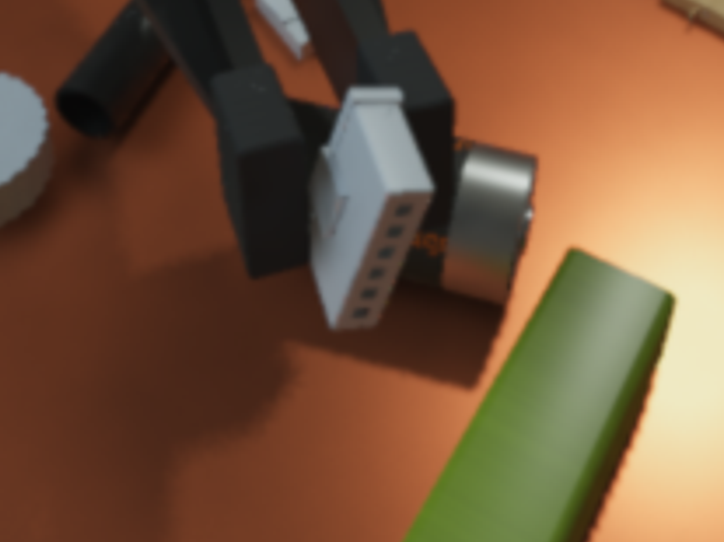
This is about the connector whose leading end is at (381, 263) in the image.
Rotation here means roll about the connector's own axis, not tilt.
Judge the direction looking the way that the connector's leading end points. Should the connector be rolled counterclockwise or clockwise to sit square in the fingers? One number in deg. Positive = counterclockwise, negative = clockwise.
-15
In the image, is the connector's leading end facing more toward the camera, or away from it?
toward
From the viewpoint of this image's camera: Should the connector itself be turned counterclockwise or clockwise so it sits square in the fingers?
counterclockwise
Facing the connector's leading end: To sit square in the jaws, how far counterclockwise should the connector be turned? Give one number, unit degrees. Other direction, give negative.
15
